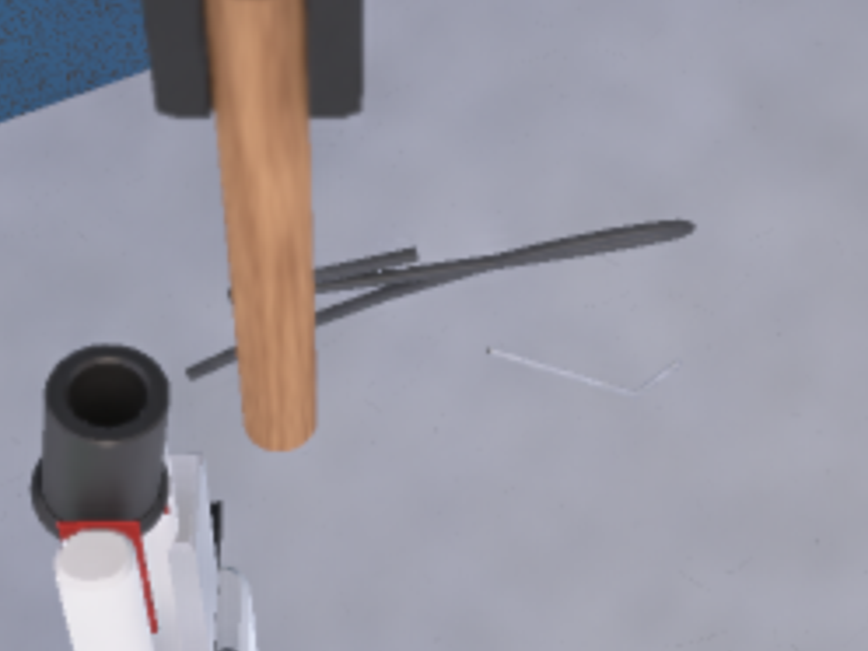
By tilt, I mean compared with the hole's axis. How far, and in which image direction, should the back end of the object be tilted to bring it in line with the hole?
8° to the right

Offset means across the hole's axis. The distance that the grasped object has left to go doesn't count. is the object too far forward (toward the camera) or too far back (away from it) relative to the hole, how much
too far forward, 8.4 mm

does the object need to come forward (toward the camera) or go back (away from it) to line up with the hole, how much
back, 8.4 mm

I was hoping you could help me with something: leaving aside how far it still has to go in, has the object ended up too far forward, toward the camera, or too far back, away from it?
forward

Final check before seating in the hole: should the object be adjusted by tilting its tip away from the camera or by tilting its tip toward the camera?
It should be adjusted by tilting its tip 6° toward the camera.

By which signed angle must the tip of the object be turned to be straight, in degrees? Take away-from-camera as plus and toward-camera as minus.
-6°

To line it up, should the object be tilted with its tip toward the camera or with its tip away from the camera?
Tilt it 6° with its tip toward the camera.

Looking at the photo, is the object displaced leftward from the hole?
No

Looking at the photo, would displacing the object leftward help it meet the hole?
Yes
